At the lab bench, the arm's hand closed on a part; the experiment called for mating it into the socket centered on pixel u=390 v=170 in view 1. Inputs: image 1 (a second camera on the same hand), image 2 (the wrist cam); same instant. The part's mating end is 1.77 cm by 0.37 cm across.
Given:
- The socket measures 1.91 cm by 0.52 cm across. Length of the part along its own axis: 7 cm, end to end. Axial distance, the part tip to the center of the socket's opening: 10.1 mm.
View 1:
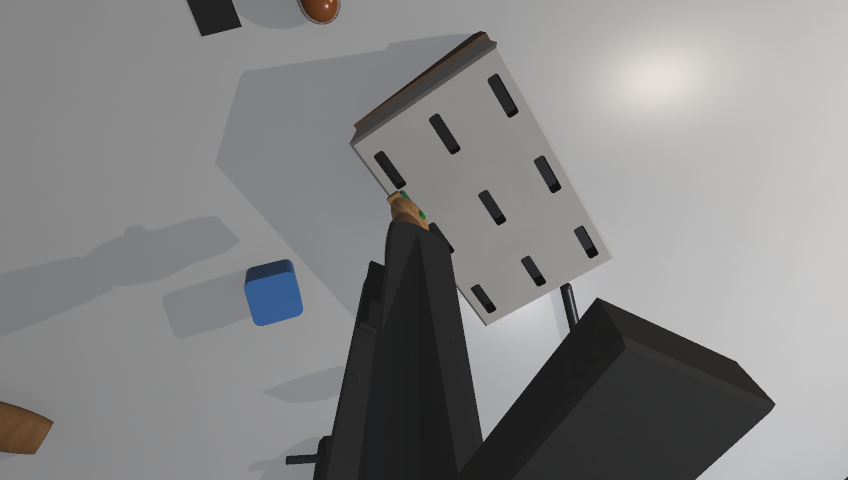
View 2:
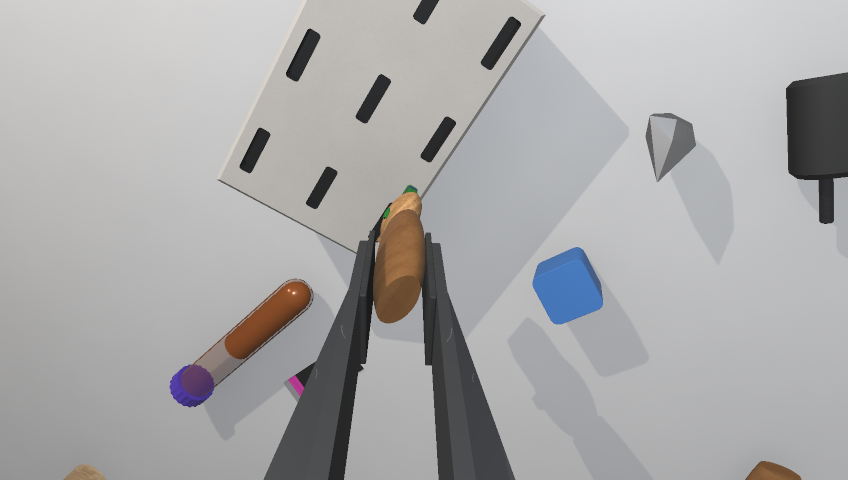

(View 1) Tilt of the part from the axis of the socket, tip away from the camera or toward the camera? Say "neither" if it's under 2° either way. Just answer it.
neither
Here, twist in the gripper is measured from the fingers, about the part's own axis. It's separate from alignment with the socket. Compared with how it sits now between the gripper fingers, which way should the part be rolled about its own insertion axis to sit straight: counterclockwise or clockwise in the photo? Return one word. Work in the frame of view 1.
counterclockwise
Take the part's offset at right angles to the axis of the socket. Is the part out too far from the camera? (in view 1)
Yes
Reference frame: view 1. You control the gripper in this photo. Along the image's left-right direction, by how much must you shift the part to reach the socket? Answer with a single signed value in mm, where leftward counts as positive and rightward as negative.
+10.2 mm
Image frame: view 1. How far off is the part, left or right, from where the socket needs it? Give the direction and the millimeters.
10.2 mm right
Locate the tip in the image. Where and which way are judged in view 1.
(410, 204)
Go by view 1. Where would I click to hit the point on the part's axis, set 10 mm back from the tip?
(410, 213)
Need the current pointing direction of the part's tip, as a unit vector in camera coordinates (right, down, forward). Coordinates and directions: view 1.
[-0.03, -0.43, 0.90]
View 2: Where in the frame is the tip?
(401, 201)
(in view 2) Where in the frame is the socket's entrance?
(383, 222)
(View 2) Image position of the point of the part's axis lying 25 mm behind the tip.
(400, 228)
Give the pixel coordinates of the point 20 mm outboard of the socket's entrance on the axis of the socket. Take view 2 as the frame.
(381, 244)
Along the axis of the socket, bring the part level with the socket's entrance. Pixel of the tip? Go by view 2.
(401, 192)
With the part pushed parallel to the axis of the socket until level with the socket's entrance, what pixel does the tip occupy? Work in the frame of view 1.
(410, 196)
